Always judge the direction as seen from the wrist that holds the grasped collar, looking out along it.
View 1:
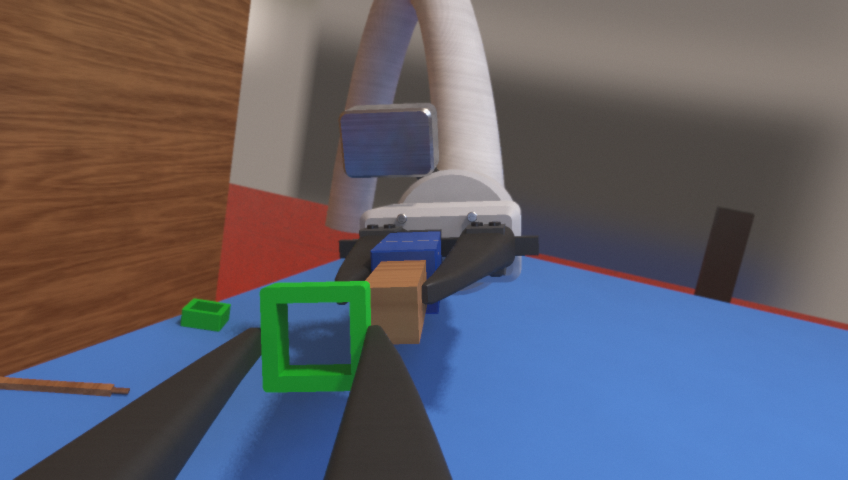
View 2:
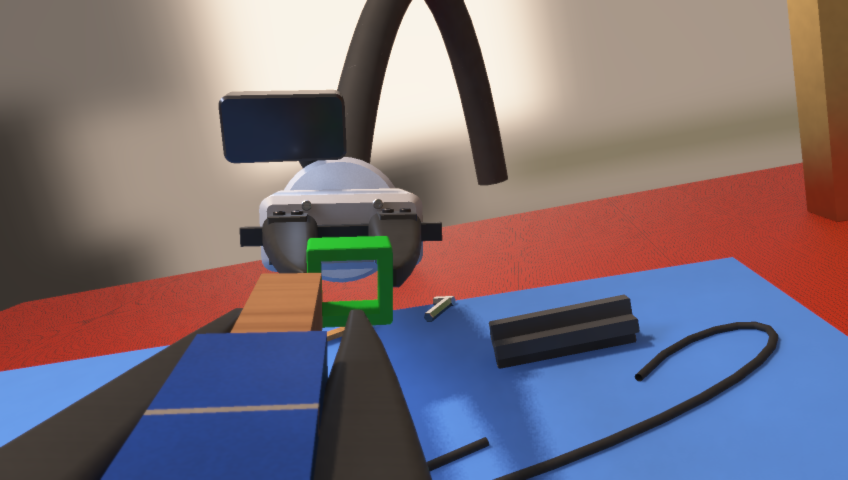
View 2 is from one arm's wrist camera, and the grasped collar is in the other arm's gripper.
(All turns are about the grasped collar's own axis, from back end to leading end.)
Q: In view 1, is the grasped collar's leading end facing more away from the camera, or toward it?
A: Away
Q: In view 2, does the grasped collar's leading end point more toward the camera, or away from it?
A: Toward
